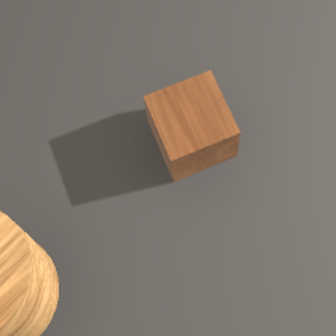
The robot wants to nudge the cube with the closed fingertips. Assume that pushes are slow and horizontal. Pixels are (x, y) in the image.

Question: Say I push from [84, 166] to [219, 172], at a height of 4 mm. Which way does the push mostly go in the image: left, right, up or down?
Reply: right

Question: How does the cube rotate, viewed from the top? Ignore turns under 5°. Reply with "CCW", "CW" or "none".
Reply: CCW
